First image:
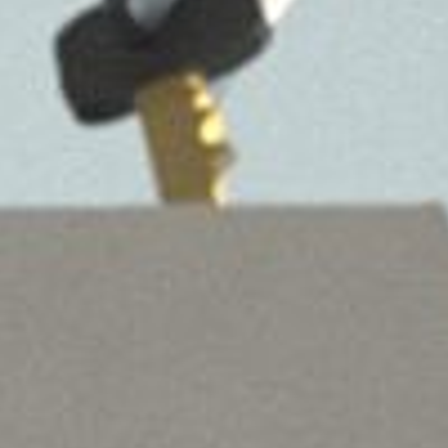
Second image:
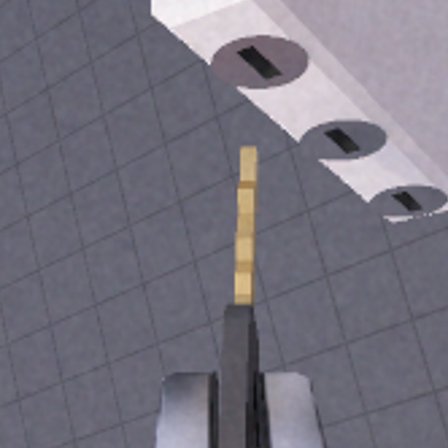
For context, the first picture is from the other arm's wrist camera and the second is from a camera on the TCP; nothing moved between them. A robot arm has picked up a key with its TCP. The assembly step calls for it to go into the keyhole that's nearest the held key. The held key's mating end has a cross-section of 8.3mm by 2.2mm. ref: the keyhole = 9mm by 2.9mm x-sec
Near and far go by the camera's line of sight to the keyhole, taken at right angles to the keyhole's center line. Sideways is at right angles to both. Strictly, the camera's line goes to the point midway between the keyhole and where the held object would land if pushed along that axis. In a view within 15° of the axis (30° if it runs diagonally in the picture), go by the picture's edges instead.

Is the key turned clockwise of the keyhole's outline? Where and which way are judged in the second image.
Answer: Yes.

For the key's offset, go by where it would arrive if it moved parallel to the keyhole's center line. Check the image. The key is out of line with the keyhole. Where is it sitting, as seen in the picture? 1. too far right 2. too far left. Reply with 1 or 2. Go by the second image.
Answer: 2

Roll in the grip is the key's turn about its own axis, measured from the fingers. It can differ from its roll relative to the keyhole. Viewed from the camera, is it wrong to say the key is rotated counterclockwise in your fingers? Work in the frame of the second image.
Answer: No

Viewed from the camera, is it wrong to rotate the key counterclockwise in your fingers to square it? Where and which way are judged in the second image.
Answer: Yes

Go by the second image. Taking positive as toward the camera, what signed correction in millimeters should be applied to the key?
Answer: +1.1 mm

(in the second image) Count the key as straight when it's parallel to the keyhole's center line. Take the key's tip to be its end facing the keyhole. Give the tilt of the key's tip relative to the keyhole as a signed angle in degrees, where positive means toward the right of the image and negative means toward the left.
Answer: +2°

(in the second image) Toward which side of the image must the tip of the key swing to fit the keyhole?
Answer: Left

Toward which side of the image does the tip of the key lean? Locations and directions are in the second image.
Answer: Right
